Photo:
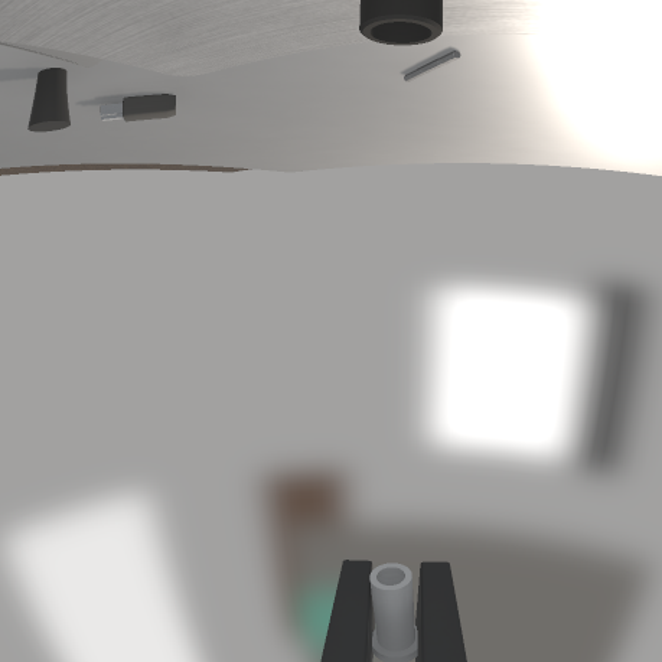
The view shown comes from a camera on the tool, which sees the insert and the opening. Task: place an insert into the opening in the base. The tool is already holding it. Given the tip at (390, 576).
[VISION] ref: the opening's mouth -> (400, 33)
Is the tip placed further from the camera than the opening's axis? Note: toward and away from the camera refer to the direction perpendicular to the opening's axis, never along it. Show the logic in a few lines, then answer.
Tip at (390, 576), opening at (400, 33)
Gap along the axis ≈ 79.5 mm
Pushed straight in, it lands at (399, 42)
Its miss has a component of 9.1 px further from the camera
Scale that way ≈ 2.76 px/mm
Offset = 9.1 / 2.76 = 3.3 mm
Answer: Yes
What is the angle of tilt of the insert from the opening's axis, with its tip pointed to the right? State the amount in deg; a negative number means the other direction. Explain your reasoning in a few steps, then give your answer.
Tip at (390, 576)
10 mm back along its center line: (394, 617)
If it were straight, that would be at (390, 617)
The difference has a component of 4.3 px to the right
At about 5.6 px/mm, that's 4.3 / 5.6 = 0.8 mm
Its rear end leans asin(0.8 / 10) = 5° that way, so its tip points to the left
Answer: -5
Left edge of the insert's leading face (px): (369, 576)
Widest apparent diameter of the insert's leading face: 42 px
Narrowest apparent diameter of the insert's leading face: 27 px
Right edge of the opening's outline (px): (431, 33)
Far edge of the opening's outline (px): (400, 43)
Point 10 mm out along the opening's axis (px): (399, 106)
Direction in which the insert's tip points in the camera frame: [-0.06, -0.93, -0.36]
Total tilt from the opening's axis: 4°
